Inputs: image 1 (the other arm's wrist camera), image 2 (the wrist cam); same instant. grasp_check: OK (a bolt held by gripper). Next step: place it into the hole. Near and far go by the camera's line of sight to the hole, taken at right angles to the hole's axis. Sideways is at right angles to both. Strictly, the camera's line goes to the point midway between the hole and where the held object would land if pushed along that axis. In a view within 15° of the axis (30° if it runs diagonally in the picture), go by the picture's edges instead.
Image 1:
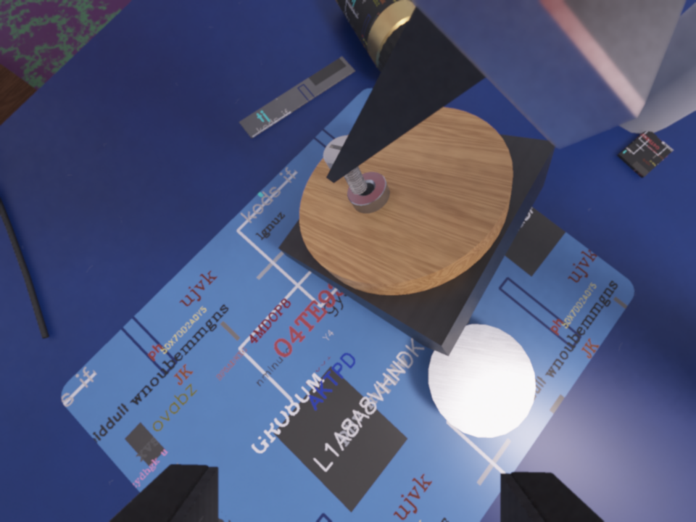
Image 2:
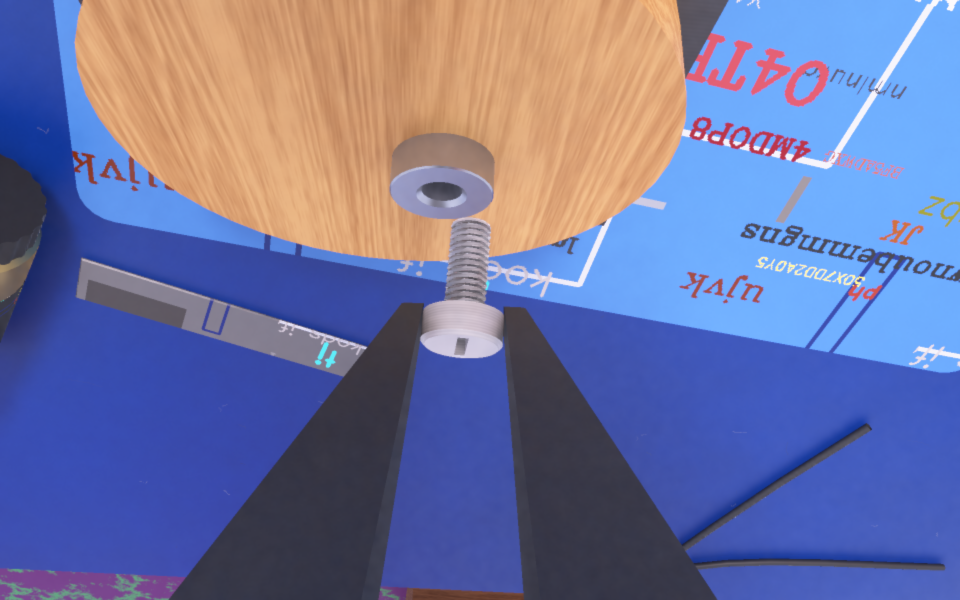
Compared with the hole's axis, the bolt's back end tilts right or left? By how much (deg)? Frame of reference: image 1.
right, 2°
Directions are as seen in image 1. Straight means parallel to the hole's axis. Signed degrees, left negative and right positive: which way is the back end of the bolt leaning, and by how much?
+2°
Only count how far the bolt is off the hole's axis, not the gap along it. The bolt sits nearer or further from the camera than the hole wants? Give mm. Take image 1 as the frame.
Nearer, 8.3 mm.
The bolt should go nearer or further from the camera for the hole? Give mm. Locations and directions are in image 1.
Further, 8.3 mm.
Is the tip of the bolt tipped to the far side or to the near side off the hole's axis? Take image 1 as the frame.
near side
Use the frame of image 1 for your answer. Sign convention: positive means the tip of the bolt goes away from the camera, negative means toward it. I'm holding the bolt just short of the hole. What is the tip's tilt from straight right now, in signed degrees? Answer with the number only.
-2
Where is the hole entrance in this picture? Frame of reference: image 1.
(365, 187)
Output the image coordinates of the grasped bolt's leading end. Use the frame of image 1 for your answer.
(359, 188)
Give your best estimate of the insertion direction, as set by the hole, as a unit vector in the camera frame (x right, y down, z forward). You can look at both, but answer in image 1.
[0.39, 0.42, 0.82]
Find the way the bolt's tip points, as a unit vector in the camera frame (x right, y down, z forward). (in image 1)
[0.37, 0.45, 0.81]
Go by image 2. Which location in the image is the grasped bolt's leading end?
(471, 225)
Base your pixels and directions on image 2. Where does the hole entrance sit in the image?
(441, 195)
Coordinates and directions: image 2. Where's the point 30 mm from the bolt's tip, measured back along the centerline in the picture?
(461, 342)
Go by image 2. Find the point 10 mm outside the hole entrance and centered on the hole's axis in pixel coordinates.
(439, 230)
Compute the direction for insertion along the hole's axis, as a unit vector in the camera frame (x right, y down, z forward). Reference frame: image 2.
[0.03, -0.93, 0.37]
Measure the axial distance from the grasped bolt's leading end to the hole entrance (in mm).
10.8 mm
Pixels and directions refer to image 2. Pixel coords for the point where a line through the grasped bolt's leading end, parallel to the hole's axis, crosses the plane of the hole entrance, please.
(472, 187)
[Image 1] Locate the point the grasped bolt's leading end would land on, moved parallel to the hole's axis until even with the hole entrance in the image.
(365, 199)
